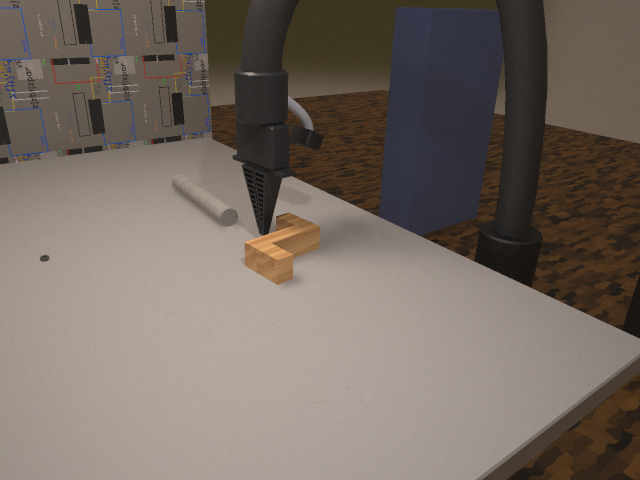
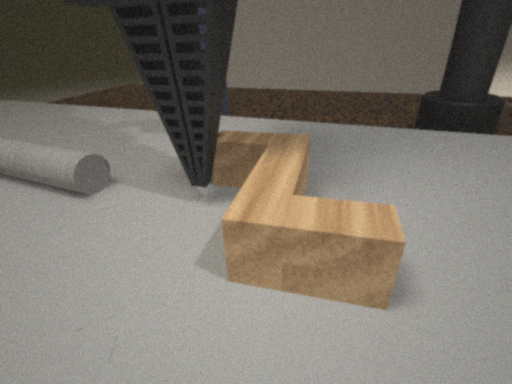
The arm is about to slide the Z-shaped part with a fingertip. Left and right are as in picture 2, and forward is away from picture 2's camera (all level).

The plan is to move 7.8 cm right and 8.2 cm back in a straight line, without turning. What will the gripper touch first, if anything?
The Z-shaped part
